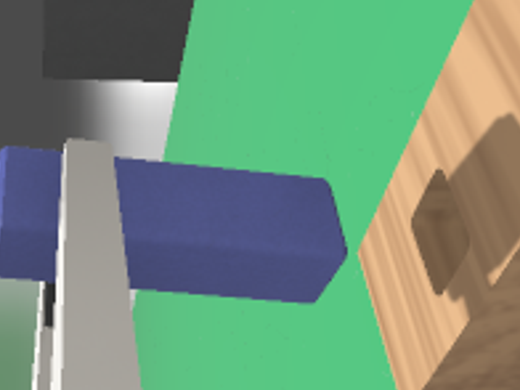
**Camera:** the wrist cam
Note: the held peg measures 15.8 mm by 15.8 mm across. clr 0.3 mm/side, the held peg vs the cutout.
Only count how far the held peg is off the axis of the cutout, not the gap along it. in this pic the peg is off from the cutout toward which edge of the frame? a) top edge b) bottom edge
b
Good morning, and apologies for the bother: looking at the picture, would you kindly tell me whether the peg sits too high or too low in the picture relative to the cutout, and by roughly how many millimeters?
Too low, by 2.0 mm
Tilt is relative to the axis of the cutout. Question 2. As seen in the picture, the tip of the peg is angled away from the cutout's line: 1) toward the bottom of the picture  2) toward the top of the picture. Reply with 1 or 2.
1
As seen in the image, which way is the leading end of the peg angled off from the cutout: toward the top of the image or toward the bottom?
bottom
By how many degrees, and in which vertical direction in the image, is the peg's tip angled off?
4° down
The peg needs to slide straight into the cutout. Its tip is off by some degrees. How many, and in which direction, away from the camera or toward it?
5 degrees, away from the camera.
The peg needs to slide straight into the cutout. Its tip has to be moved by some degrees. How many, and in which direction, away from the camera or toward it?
5 degrees, toward the camera.
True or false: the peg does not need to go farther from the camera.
False
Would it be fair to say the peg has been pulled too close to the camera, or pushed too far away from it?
pulled
